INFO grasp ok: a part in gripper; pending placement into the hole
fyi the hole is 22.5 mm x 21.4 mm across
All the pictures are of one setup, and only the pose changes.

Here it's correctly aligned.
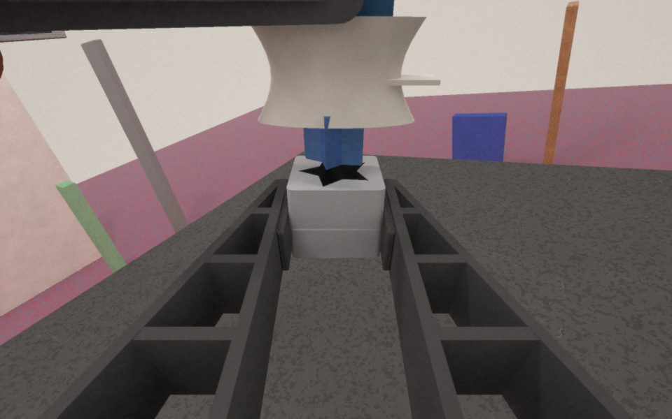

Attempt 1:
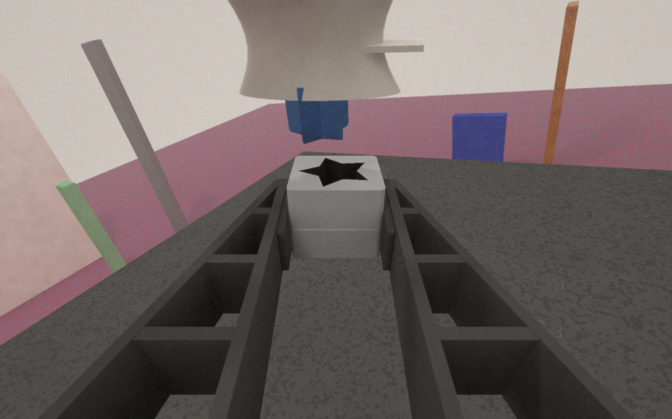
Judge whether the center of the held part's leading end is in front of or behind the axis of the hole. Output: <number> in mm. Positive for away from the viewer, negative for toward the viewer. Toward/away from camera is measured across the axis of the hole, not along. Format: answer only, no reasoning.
0.5
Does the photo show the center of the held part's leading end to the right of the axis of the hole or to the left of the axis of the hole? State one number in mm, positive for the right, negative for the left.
-4.6
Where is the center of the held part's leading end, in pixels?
(320, 132)
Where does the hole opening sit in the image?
(336, 170)

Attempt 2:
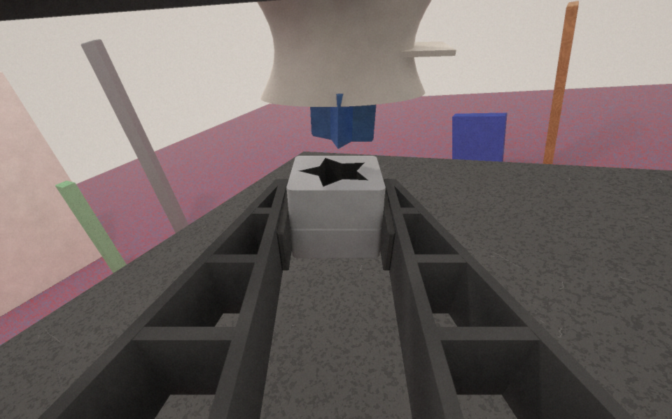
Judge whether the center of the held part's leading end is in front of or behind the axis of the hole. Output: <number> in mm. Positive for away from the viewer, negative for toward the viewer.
0.0
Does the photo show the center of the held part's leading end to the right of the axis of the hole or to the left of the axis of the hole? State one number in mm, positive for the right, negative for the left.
2.3
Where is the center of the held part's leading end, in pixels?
(343, 134)
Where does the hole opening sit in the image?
(336, 170)

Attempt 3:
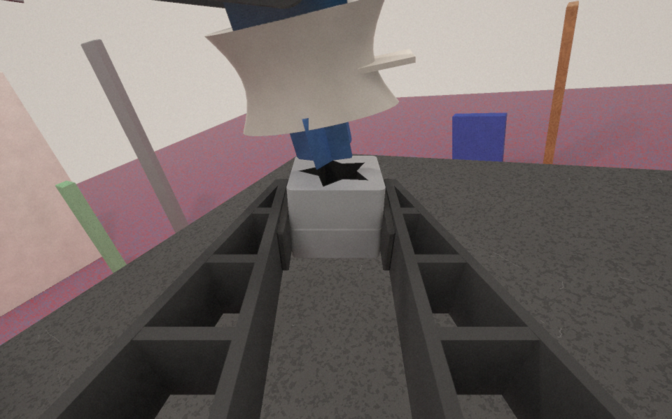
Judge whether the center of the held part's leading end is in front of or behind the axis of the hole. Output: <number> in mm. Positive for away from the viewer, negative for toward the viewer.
-0.1
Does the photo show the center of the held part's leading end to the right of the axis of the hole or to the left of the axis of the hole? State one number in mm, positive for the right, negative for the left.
-2.5
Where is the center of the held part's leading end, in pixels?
(327, 154)
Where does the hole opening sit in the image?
(336, 170)

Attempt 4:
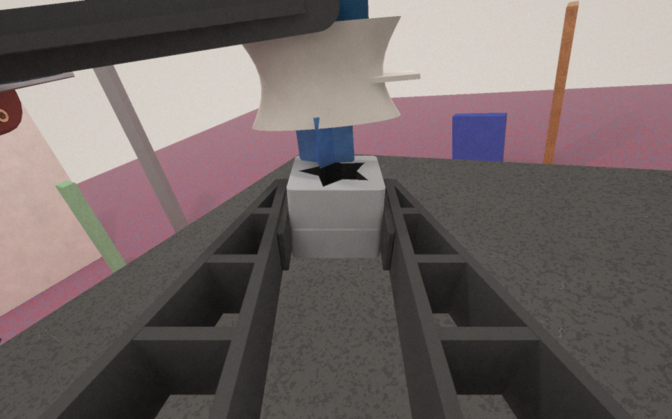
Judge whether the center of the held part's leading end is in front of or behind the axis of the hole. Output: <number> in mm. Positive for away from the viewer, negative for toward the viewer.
4.6
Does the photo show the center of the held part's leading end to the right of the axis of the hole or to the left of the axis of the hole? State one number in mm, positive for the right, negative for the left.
-2.0
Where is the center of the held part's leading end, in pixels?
(329, 157)
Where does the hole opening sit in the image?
(336, 170)

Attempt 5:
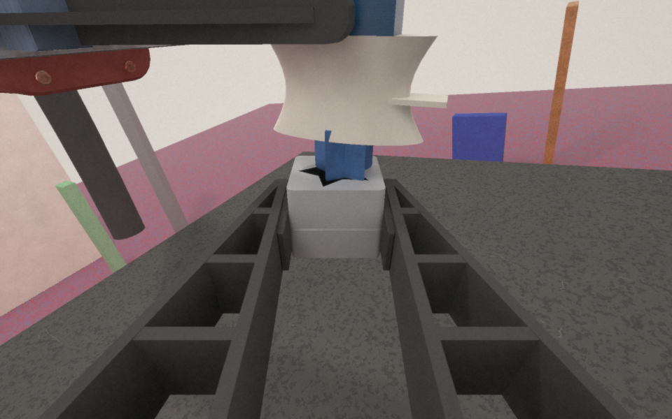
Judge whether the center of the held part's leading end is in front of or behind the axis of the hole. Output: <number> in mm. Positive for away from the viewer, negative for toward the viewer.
-0.4
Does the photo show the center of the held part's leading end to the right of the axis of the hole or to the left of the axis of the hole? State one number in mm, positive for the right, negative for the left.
2.5
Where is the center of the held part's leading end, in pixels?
(344, 171)
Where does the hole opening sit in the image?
(336, 170)

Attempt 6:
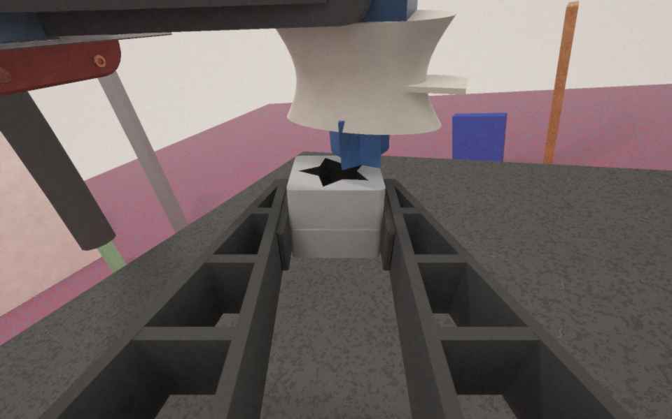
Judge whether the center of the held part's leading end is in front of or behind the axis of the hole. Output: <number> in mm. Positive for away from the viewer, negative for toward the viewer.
0.8
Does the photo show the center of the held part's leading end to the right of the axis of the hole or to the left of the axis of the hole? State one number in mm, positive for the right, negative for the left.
7.4
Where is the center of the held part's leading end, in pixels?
(360, 156)
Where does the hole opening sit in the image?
(336, 170)

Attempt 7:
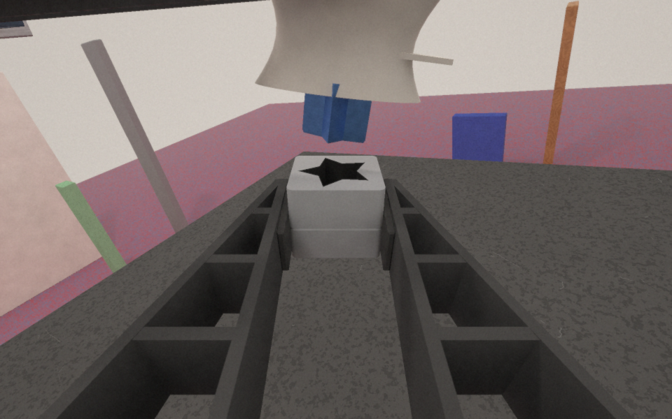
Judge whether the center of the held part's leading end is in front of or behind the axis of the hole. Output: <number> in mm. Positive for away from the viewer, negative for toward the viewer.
-2.6
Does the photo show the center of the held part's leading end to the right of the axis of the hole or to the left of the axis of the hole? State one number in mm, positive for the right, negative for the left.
-0.2
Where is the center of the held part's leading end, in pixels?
(335, 135)
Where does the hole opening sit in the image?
(336, 170)
